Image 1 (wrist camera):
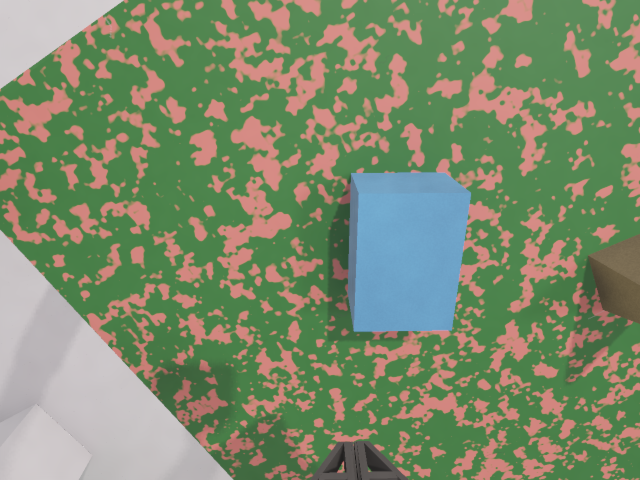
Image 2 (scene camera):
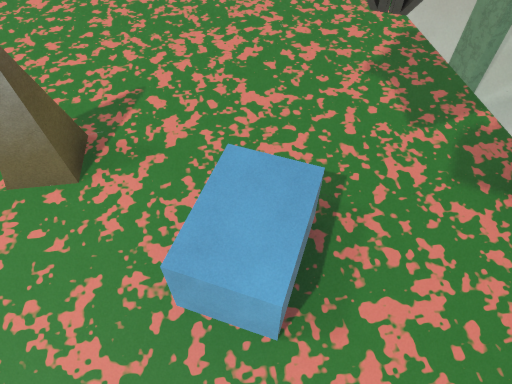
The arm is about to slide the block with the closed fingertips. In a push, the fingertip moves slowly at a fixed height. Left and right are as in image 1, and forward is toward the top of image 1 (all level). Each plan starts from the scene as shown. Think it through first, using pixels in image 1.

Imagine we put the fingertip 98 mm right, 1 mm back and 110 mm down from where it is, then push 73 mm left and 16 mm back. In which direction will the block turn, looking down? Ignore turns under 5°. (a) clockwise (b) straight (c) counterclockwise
Center of mass: (400, 250)
Path: (516, 275) to (379, 302)
Looking along the push, its line passes 33 mm left of the center of mass.
Pushing on the left turns it clockwise.
Answer: a

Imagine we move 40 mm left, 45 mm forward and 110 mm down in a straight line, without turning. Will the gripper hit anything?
Path of the gripper's tip: (353, 450) to (254, 194)
Height above the table: 121 mm to 11 mm
Nothing is in the way.
Answer: No.

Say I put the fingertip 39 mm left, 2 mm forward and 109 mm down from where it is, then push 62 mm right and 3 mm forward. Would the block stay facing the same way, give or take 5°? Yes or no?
Center of mass: (400, 250)
Path: (260, 273) to (377, 267)
Looking along the push, its line passes 12 mm right of the center of mass.
Pushing on the right turns it counterclockwise.
Answer: No

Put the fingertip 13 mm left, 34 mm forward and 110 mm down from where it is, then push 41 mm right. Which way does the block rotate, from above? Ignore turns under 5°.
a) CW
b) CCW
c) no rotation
Center of mass: (400, 250)
Path: (308, 215) to (389, 215)
Looking along the push, its line passes 16 mm left of the center of mass.
Pushing on the left turns it clockwise.
Answer: a

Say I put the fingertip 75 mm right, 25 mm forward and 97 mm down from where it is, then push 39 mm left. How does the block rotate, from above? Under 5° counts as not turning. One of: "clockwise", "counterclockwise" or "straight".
Center of mass: (400, 250)
Path: (490, 240) to (409, 240)
Looking along the push, its line passes 7 mm right of the center of mass.
Pushing on the right turns it counterclockwise.
Answer: counterclockwise
